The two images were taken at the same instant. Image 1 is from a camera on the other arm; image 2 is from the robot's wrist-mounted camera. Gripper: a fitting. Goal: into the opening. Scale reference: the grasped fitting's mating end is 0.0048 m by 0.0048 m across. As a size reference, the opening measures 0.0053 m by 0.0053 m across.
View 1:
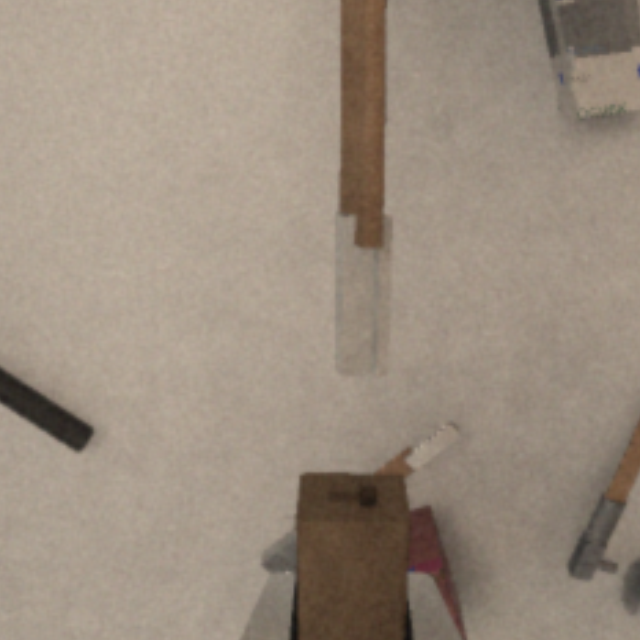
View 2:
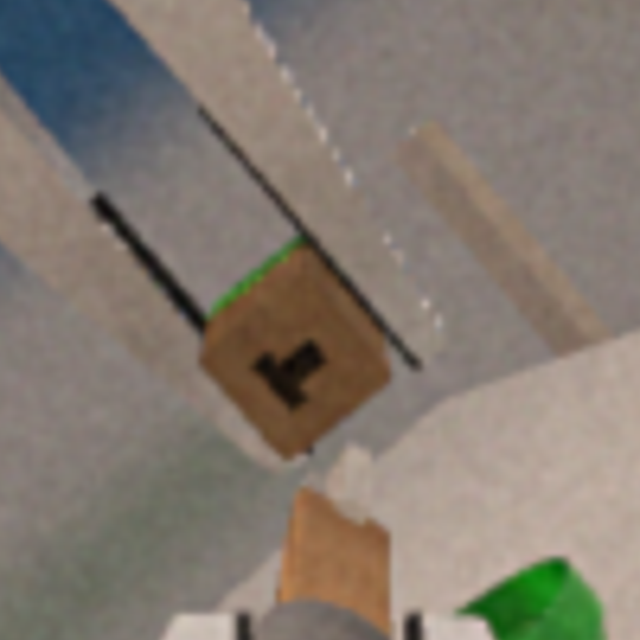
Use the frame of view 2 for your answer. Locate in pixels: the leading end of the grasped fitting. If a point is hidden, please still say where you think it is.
(344, 473)

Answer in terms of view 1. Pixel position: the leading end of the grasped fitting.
(359, 371)

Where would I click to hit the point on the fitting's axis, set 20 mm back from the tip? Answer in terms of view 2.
(339, 541)

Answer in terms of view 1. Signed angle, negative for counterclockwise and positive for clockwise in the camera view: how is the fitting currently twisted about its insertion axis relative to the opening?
-23°

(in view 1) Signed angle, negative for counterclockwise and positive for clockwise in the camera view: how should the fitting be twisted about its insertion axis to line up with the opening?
23°

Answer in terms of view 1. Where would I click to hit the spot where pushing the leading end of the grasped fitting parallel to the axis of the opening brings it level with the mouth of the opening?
(357, 469)

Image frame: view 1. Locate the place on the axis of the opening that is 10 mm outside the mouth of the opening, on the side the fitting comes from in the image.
(353, 407)

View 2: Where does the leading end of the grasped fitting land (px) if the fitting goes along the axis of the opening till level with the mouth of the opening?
(341, 435)

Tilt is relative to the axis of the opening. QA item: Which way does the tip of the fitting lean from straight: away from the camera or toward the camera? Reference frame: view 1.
The tip leans 3° away from the camera.

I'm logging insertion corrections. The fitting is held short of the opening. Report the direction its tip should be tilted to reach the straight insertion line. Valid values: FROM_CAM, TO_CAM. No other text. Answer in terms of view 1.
TO_CAM

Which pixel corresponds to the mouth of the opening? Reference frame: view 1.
(352, 495)

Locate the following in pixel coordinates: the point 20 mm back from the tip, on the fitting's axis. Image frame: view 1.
(361, 189)

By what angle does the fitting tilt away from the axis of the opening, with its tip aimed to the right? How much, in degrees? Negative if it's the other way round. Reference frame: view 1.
0

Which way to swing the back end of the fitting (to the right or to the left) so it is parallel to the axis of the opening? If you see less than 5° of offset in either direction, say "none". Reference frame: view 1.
none

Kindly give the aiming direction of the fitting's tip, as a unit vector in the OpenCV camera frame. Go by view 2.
[0.06, -0.25, 0.97]

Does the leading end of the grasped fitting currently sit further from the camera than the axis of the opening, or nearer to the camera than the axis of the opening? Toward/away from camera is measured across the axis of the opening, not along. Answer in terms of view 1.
further

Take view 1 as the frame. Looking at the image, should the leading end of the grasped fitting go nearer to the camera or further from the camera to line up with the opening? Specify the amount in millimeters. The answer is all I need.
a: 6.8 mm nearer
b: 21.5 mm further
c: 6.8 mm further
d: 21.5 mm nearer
a

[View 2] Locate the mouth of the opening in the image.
(295, 368)

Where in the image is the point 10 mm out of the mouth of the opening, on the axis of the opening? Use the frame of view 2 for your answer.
(294, 396)

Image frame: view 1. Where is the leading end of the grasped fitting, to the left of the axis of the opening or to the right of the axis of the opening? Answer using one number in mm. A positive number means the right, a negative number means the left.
0.5

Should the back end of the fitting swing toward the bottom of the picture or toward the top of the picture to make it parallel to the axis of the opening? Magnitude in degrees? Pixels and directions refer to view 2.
2° down

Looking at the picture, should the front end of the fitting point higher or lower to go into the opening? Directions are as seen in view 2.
higher
